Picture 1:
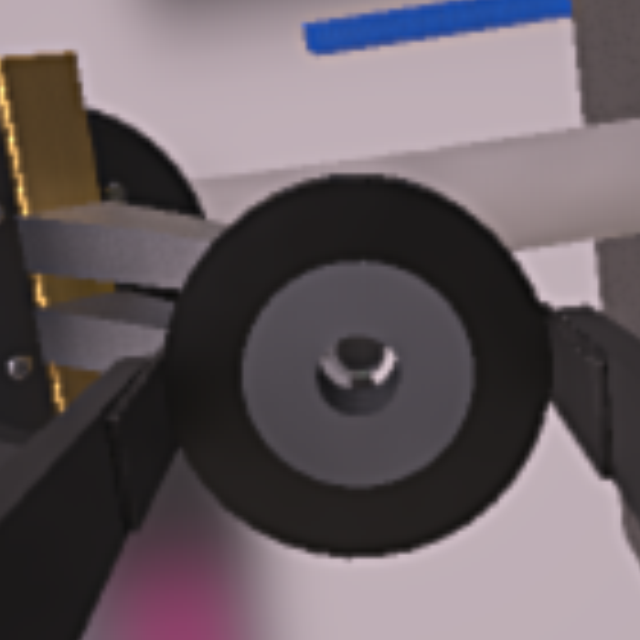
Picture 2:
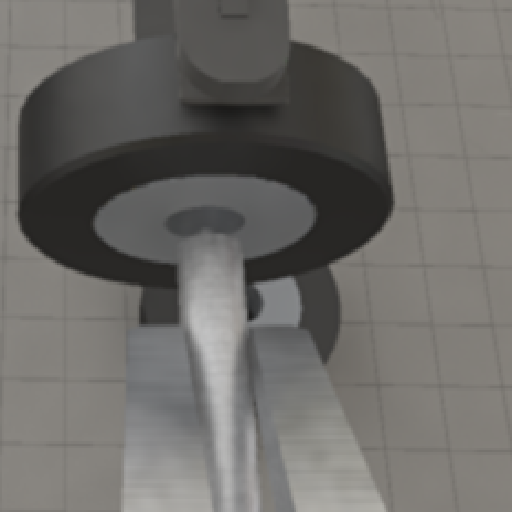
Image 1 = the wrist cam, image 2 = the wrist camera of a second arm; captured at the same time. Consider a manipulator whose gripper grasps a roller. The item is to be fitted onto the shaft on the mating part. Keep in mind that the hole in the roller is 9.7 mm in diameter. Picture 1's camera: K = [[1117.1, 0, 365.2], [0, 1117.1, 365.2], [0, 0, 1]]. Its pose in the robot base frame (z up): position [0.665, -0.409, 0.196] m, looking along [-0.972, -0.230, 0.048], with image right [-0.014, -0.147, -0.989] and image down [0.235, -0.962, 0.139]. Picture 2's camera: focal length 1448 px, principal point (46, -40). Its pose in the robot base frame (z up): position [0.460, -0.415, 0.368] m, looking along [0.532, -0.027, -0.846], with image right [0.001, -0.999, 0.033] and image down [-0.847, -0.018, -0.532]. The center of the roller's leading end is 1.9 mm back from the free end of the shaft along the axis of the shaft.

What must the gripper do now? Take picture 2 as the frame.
It's lined up and straight, so guide it straight on.
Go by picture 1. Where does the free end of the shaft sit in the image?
(357, 351)
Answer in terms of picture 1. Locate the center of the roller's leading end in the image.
(357, 351)
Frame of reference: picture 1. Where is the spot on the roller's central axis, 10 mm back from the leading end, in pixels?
(357, 369)
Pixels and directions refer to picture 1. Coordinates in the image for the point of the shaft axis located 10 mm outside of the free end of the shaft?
(357, 369)
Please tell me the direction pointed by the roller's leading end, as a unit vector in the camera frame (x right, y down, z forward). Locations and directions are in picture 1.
[-0.01, -0.23, 0.97]
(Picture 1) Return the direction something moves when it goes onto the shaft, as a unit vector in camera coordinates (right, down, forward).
[-0.02, -0.23, 0.97]
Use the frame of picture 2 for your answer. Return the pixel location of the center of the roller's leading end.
(204, 223)
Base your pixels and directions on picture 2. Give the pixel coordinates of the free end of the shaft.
(208, 237)
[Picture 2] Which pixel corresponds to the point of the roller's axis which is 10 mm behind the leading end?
(199, 148)
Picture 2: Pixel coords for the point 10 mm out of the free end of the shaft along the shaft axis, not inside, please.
(203, 162)
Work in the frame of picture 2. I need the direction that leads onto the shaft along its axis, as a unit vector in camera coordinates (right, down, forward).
[0.00, 0.83, -0.56]
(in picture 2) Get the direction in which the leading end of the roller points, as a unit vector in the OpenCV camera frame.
[0.00, 0.83, -0.55]
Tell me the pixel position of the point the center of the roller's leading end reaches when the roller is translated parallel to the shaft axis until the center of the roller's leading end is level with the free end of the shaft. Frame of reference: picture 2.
(205, 237)
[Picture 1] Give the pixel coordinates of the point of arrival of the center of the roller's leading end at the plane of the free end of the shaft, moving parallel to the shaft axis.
(357, 348)
